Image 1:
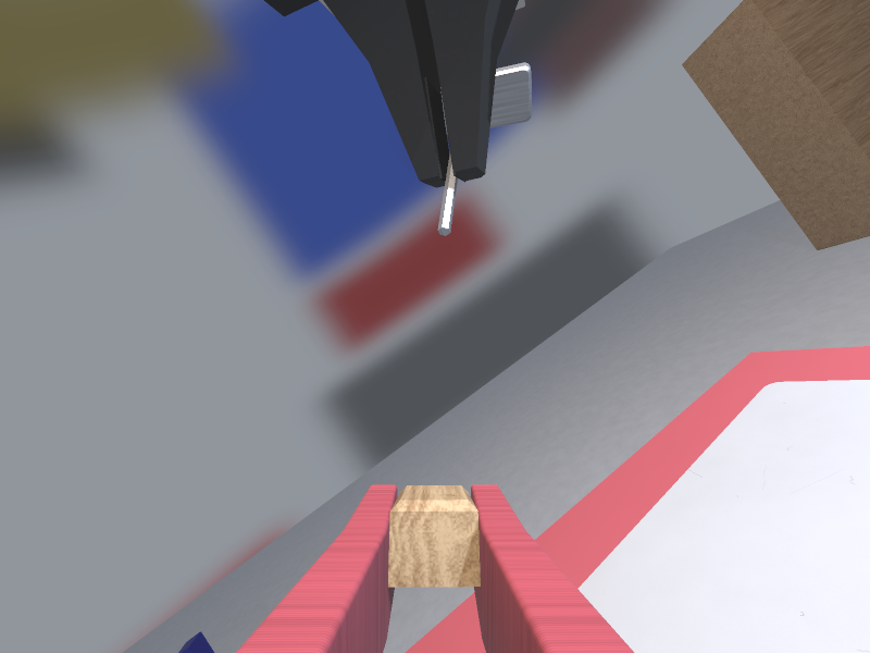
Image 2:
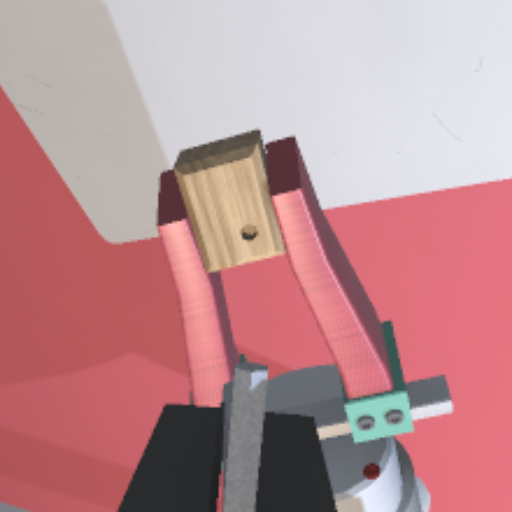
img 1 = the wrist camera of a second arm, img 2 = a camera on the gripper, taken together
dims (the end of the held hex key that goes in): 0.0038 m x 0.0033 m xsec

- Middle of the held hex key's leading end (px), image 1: [443, 232]
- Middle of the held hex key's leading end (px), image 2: [233, 390]
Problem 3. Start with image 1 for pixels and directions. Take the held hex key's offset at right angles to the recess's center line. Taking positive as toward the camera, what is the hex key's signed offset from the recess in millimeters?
+1.7 mm
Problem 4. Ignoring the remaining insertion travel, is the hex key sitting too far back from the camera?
No.
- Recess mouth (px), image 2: [249, 232]
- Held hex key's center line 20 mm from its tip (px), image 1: [451, 184]
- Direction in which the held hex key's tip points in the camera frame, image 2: [-0.02, -0.37, 0.93]
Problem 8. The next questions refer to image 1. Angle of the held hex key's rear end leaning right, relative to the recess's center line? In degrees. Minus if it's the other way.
+7
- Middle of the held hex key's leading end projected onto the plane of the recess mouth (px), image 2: [251, 239]
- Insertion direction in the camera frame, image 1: [0.00, 0.96, -0.28]
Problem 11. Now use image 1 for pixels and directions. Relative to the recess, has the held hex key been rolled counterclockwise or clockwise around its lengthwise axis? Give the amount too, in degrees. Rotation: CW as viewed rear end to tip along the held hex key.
Can't tell exactly from this view: probably between 29 degrees clockwise and 5 degrees counterclockwise. A closer look or another angle would help.
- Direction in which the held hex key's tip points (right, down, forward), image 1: [-0.12, 0.88, -0.46]
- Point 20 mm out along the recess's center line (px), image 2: [244, 265]
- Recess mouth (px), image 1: [446, 495]
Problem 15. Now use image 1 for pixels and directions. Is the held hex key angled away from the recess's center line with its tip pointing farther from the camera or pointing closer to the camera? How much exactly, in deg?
Closer, 11 degrees
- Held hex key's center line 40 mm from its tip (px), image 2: [237, 491]
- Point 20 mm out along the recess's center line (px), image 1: [445, 409]
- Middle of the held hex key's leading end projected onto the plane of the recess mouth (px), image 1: [447, 496]
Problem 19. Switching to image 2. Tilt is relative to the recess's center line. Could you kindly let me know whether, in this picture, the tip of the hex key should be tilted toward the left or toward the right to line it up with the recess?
The tip should be tilted toward the right.
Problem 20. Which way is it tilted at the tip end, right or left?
left
